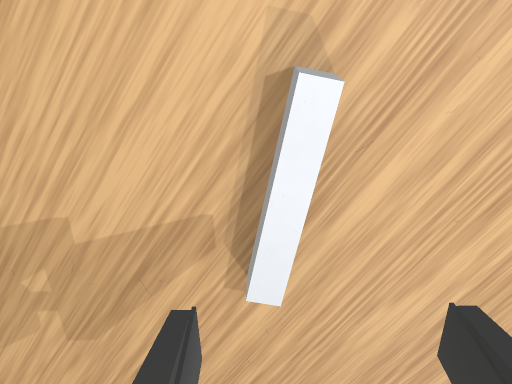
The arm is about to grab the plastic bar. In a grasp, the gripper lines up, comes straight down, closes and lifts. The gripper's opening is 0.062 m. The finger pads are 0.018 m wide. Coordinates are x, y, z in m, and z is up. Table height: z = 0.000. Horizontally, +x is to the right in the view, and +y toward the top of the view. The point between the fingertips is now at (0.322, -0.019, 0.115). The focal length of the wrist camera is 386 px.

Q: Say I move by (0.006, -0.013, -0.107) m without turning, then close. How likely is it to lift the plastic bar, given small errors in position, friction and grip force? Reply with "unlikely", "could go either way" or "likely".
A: likely
